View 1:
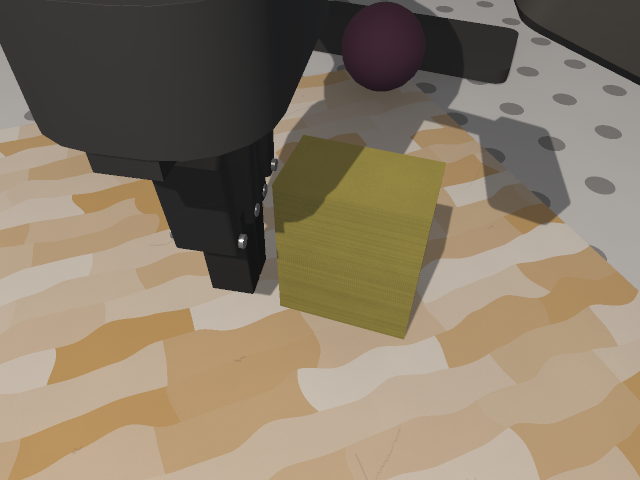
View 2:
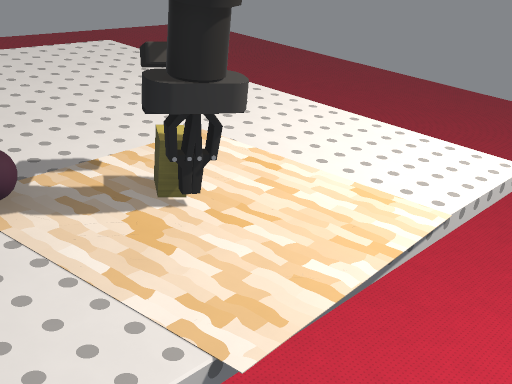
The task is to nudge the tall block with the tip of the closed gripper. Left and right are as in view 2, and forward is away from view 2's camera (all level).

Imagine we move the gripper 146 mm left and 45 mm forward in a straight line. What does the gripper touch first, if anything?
The tall block
